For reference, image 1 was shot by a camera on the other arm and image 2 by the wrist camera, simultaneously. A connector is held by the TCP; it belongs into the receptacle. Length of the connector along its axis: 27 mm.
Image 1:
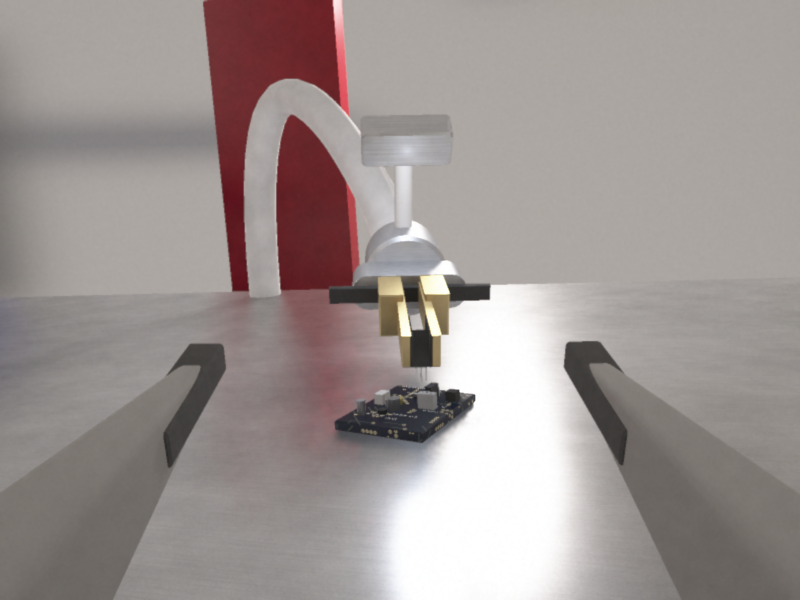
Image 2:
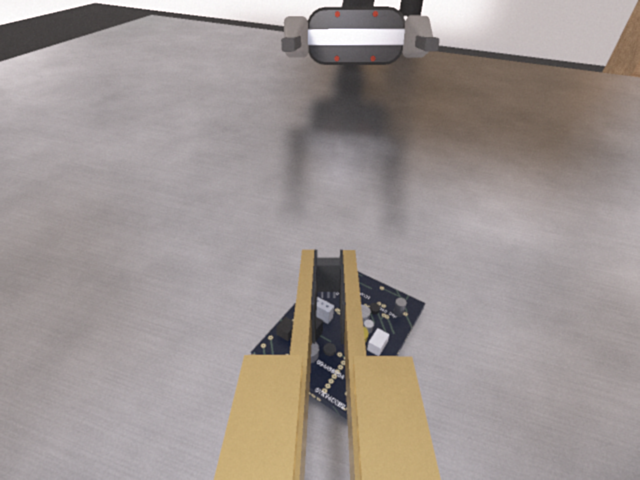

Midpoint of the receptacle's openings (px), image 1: (426, 392)
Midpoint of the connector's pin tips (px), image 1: (421, 381)
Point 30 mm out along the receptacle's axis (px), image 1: (423, 336)
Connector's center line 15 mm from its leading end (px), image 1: (420, 352)
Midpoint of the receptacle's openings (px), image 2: (322, 303)
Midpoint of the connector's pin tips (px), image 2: (328, 297)
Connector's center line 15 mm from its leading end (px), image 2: (328, 278)
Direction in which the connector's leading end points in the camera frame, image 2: [0.01, 0.61, 0.79]
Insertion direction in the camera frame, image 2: [-0.04, 0.76, 0.65]
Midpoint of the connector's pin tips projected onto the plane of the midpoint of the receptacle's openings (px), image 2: (327, 306)
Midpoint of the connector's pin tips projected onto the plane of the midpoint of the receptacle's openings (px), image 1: (422, 392)
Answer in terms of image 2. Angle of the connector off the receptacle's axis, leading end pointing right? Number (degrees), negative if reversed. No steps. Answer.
2
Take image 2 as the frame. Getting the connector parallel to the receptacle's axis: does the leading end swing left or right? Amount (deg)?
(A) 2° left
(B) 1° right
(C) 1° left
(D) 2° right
A
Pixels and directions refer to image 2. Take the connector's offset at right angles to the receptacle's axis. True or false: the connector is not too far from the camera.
True
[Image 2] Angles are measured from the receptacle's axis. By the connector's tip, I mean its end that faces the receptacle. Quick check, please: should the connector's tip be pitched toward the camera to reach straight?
Yes
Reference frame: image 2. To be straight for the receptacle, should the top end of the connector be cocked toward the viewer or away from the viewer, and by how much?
Away from the viewer, 12°
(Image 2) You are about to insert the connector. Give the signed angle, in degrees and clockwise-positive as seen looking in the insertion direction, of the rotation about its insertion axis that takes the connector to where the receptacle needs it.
+32°
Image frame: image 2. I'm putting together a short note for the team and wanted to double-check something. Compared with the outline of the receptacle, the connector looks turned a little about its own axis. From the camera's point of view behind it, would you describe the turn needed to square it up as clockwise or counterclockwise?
Clockwise
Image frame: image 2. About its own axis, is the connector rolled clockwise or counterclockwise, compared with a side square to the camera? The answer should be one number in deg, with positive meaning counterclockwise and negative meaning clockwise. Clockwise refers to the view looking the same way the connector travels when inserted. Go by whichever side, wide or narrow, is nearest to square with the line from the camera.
0
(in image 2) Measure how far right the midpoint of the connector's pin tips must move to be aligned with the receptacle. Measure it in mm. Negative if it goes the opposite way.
-2.4
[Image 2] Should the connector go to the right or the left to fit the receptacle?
It should go to the left.
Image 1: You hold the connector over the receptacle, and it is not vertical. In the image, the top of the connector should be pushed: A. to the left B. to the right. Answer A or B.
A
